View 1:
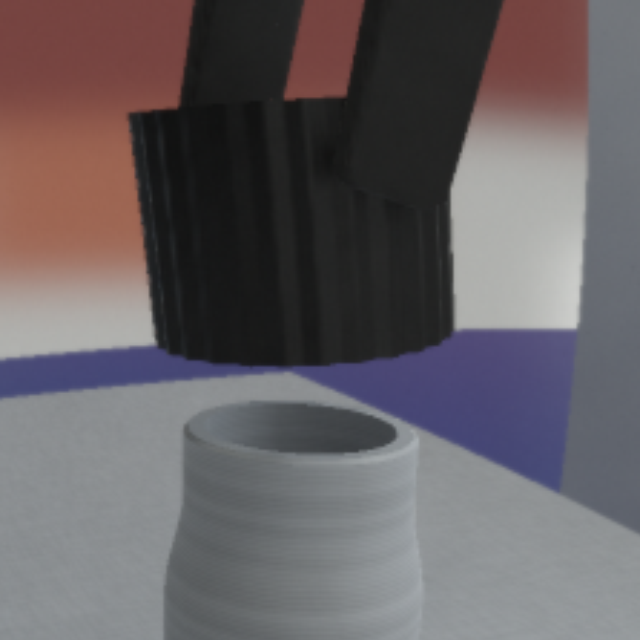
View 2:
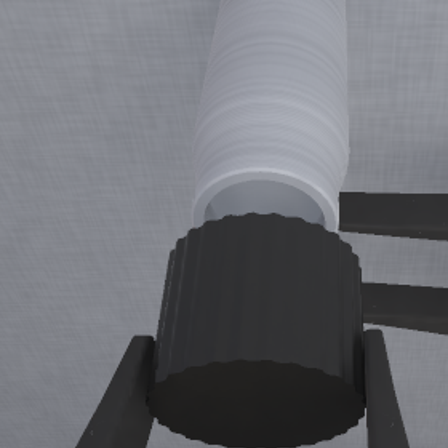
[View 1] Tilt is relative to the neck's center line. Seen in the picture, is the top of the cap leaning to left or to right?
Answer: left
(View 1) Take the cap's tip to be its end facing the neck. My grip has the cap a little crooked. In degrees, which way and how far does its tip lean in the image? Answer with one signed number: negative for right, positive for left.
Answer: -5°
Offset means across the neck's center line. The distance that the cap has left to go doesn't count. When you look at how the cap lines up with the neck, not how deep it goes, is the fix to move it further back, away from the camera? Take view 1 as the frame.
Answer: Yes
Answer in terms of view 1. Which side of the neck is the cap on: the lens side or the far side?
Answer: the lens side
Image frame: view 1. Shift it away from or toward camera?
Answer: Away
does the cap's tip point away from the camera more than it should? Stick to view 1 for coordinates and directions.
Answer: yes
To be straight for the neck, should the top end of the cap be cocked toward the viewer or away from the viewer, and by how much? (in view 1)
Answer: Away from the viewer, 3°
